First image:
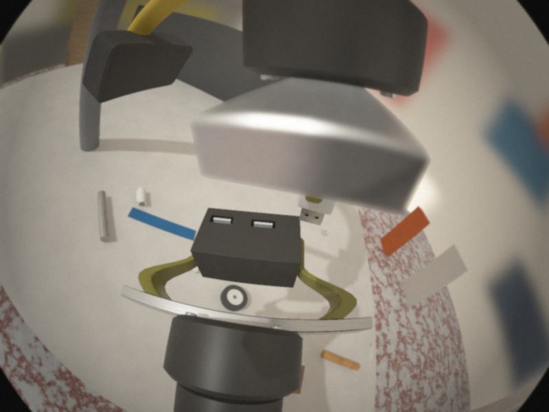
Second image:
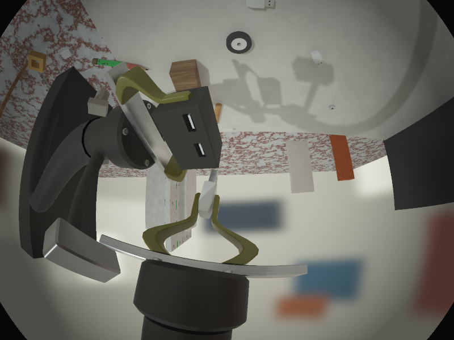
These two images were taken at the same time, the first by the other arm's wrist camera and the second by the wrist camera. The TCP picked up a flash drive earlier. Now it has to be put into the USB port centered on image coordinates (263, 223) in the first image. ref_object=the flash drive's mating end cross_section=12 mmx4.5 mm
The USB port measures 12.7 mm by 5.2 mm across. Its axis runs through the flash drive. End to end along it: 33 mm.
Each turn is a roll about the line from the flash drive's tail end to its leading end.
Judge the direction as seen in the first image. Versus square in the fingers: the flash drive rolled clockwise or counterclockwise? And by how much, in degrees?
0.0 degrees
